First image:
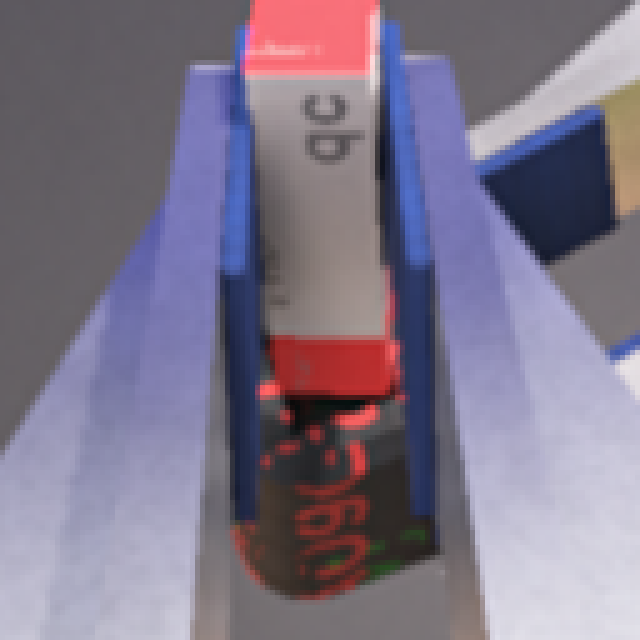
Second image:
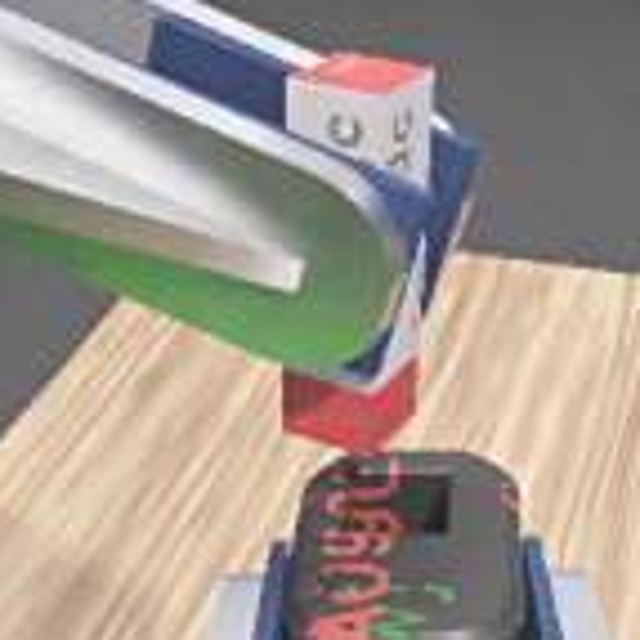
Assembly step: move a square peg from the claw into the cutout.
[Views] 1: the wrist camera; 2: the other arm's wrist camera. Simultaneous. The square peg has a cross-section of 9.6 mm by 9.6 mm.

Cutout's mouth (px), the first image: (328, 363)
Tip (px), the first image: (336, 345)
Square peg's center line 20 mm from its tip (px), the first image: (323, 176)
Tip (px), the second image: (349, 422)
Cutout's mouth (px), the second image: (396, 499)
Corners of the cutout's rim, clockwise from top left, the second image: (349, 470), (448, 470), (446, 530), (340, 530)
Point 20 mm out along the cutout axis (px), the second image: (390, 319)
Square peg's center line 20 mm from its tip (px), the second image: (356, 234)
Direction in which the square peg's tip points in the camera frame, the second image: [-0.04, 0.93, 0.35]
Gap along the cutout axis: 8.4 mm
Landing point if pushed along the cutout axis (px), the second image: (352, 495)
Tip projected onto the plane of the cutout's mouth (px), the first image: (337, 406)
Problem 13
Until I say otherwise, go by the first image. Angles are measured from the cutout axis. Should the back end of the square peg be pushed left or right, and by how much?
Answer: Right, 2°
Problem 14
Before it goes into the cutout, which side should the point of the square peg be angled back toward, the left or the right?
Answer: It should be angled back toward the left.
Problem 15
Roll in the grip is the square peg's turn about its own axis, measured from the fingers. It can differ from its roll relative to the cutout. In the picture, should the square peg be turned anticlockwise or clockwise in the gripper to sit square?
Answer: anticlockwise
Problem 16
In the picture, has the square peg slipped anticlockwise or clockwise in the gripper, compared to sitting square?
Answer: clockwise
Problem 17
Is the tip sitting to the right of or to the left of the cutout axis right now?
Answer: Right
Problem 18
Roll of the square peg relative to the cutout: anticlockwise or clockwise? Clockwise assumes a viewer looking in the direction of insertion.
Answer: Clockwise
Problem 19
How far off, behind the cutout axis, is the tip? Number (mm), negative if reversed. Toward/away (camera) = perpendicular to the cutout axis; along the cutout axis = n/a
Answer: -4.4
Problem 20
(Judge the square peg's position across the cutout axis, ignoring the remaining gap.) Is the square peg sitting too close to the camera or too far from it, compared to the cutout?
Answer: Too close
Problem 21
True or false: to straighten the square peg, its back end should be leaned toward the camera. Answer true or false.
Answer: true
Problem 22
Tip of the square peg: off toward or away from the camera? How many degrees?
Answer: Toward, 3°
